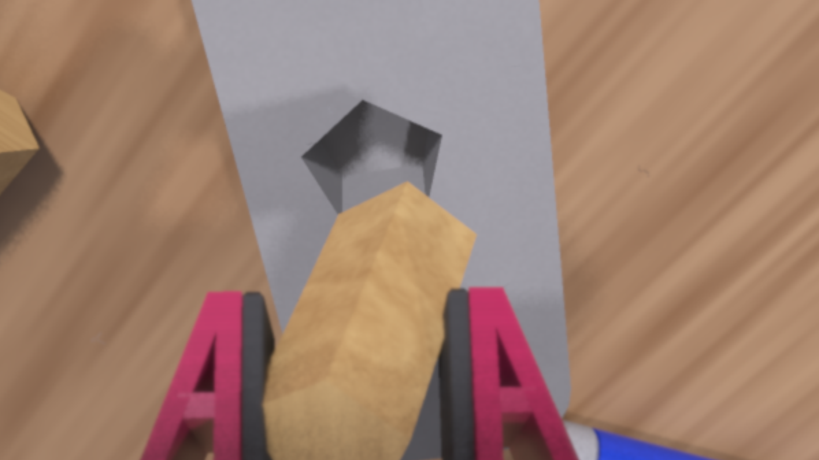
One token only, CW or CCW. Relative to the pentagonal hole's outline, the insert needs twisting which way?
CCW
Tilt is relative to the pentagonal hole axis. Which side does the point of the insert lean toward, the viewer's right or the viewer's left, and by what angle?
The viewer's right, 16°
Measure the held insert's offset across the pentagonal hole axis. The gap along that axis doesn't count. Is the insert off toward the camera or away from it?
toward
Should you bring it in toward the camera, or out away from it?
Out away from it
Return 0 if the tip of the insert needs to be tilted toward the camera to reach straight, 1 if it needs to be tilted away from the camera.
1
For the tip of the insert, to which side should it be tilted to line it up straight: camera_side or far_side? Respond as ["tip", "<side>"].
["tip", "far_side"]
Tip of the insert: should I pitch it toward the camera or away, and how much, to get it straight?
Away, 2°
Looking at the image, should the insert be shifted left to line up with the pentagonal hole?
Yes
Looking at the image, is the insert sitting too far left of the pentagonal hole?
No
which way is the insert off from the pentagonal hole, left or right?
right
